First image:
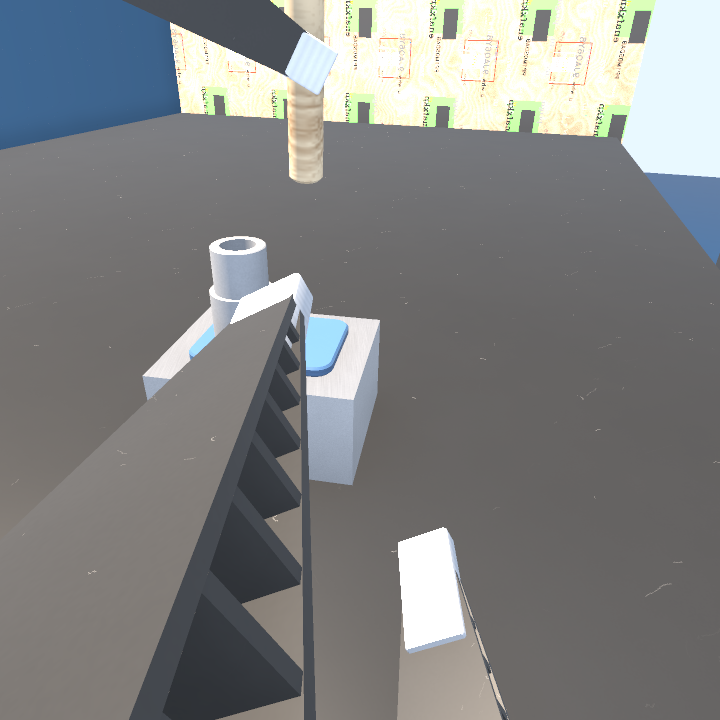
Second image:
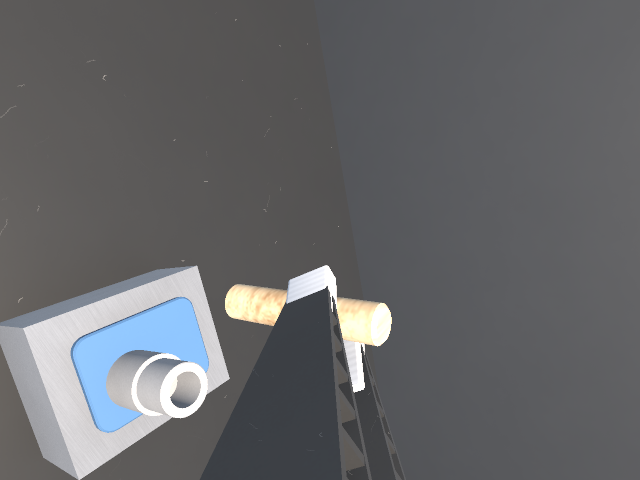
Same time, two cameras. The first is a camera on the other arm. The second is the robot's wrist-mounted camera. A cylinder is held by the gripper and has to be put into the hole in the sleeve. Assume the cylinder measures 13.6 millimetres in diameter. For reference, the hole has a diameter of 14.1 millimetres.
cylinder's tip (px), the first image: x=306, y=178
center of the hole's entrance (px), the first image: x=237, y=244
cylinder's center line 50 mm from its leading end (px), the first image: x=304, y=40
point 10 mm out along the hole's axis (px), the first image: x=235, y=219
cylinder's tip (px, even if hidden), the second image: x=235, y=300
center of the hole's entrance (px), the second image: x=185, y=389
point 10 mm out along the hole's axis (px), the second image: x=200, y=392
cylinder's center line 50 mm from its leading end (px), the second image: x=344, y=318
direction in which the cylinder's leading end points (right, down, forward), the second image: [-0.84, -0.05, 0.53]
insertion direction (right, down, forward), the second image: [-0.79, 0.08, 0.61]
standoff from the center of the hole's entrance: 20 mm
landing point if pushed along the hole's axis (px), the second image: x=205, y=301
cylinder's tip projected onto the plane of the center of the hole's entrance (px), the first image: x=307, y=225
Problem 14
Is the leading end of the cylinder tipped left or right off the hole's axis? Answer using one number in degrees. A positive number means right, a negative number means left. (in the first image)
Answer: 0
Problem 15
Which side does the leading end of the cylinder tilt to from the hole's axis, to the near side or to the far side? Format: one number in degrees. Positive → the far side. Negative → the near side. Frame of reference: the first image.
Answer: 10
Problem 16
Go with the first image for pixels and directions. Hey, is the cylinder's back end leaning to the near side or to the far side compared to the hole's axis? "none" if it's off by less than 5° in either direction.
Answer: near side
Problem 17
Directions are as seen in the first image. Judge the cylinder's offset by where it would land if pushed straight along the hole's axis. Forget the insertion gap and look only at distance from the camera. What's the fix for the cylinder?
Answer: Move it toward the camera.
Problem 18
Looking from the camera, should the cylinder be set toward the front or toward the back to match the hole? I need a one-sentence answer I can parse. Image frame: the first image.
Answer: It should be set toward the front.
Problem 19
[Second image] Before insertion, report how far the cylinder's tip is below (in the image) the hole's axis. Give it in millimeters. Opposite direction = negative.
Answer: -36
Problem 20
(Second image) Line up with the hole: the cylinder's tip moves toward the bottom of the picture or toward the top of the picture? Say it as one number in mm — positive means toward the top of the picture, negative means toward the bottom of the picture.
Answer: -36
